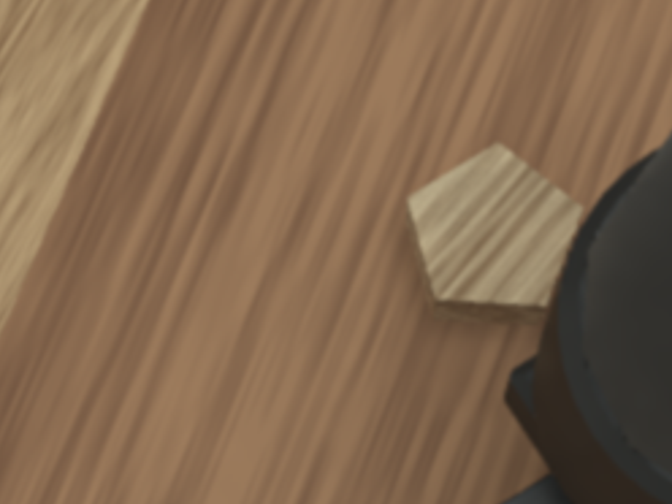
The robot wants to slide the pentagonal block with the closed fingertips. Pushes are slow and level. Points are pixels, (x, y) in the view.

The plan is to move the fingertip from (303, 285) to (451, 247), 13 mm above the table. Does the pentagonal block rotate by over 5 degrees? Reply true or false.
false
